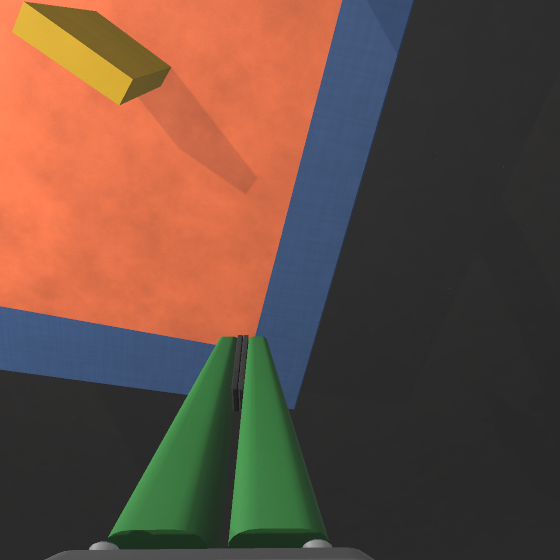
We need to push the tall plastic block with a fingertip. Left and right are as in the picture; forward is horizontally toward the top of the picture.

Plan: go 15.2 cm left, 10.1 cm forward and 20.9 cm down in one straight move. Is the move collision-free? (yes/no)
no
